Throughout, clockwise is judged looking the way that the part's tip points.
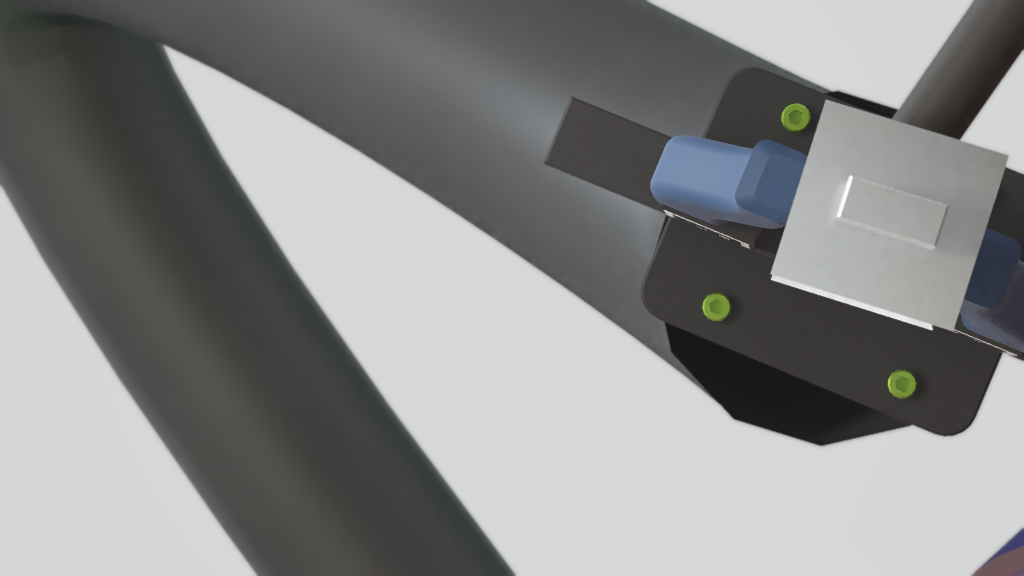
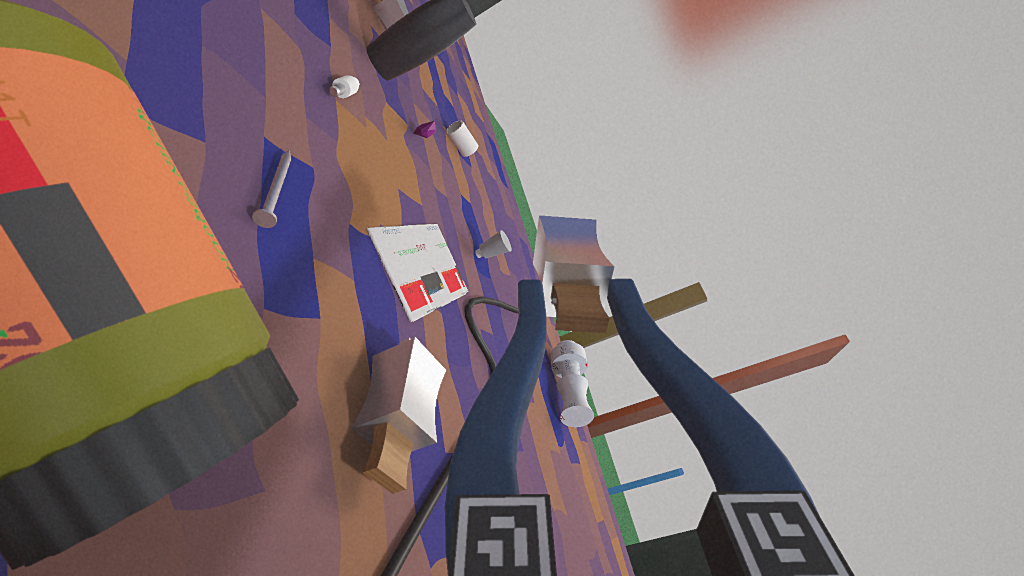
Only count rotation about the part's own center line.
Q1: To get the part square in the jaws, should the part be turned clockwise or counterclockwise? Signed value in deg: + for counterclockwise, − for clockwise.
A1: 5
